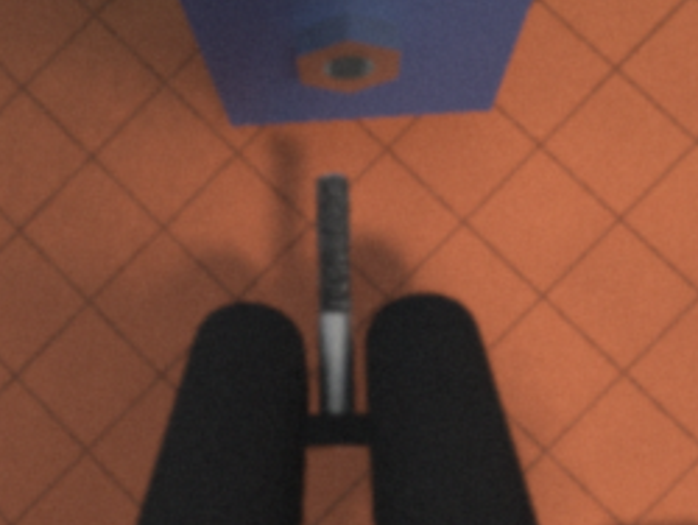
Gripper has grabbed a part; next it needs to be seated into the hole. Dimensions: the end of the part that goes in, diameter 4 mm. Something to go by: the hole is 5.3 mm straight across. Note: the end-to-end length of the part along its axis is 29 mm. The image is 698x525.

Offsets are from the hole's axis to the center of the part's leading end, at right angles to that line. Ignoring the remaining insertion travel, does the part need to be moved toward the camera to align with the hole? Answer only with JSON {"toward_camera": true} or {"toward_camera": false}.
{"toward_camera": true}
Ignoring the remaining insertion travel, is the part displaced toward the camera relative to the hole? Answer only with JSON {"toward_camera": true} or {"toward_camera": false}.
{"toward_camera": false}
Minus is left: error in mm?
-2 mm
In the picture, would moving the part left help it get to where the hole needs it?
No
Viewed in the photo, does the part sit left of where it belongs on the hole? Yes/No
Yes
